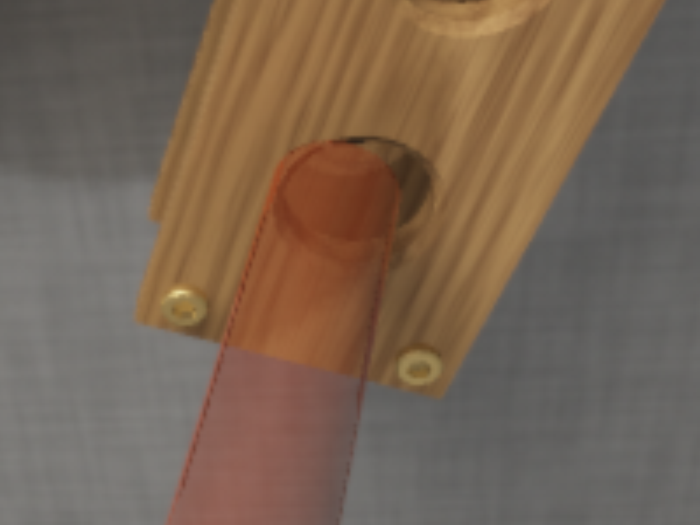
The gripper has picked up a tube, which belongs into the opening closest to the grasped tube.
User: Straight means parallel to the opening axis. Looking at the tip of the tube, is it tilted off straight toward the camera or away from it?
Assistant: Toward

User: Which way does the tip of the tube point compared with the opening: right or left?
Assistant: Right

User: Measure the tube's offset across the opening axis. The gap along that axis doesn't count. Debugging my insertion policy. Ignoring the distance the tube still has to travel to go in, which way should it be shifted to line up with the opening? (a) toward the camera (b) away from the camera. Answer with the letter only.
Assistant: b

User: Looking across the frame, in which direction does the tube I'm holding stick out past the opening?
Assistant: To the left.

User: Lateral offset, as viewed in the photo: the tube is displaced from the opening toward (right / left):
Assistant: Left

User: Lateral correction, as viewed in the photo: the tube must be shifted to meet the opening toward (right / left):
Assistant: Right
